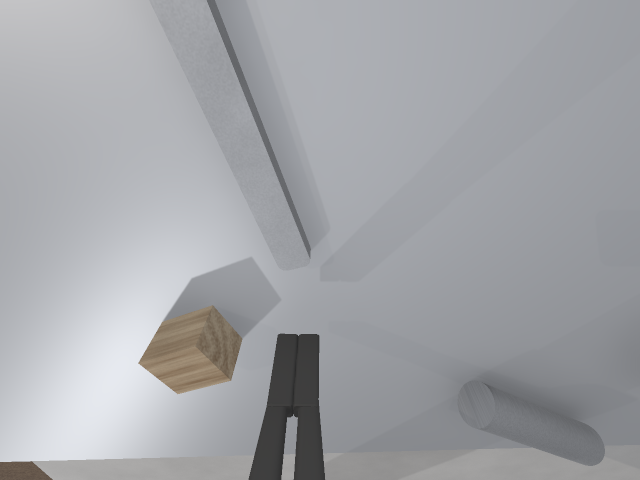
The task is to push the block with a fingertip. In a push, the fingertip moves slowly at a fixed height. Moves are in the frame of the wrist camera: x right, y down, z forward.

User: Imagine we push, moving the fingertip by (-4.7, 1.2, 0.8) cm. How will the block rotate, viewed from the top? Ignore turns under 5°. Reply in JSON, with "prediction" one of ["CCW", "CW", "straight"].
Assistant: {"prediction": "straight"}

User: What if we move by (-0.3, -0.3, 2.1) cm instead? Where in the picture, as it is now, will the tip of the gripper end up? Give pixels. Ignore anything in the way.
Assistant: (296, 322)

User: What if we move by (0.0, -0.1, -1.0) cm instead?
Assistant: (296, 346)

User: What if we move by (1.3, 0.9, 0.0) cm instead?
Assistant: (327, 359)

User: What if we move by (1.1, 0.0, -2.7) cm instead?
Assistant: (321, 364)
